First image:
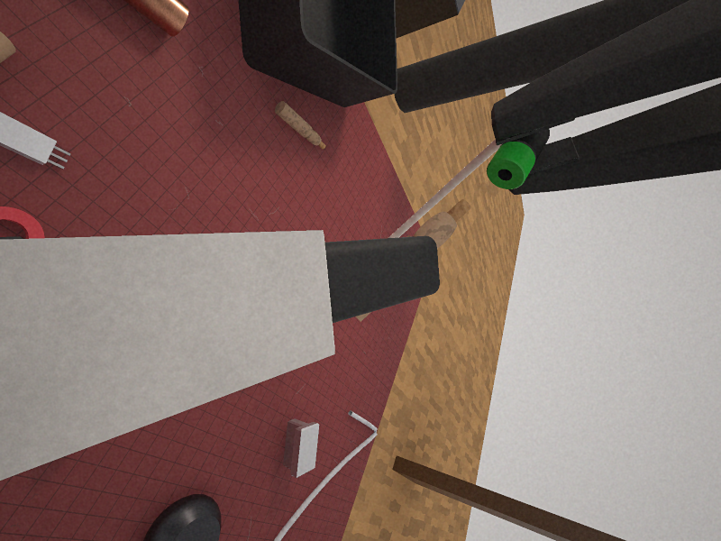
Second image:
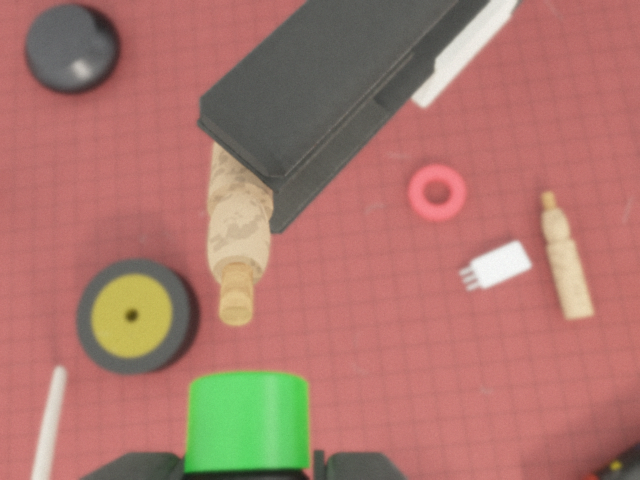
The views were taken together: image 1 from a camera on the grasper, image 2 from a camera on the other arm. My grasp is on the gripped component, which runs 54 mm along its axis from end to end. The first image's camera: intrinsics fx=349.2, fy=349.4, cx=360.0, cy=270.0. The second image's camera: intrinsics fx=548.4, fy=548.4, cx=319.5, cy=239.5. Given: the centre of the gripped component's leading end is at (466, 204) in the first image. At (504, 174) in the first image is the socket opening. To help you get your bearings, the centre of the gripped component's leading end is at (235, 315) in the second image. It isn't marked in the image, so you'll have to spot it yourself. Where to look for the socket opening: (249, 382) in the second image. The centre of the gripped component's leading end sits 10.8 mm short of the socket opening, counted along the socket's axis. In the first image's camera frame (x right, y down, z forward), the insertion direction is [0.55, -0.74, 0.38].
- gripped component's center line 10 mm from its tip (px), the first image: (444, 223)
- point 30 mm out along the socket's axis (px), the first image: (465, 239)
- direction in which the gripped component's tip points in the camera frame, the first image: [0.74, -0.67, 0.07]
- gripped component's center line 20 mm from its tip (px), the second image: (239, 218)
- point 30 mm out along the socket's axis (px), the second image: (253, 153)
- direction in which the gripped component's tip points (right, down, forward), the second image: [0.08, 0.69, -0.72]
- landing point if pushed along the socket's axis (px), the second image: (233, 397)
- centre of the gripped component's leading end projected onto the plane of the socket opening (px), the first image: (479, 183)

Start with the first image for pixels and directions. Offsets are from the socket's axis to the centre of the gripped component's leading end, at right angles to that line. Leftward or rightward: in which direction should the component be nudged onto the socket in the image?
Rightward

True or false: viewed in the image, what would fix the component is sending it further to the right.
True

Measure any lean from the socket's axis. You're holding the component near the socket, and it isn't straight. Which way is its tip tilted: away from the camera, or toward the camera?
toward

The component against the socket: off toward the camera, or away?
away

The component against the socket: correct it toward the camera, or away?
toward the camera

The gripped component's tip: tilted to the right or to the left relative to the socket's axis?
right

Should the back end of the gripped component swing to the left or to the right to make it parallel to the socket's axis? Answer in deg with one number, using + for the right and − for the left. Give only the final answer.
15
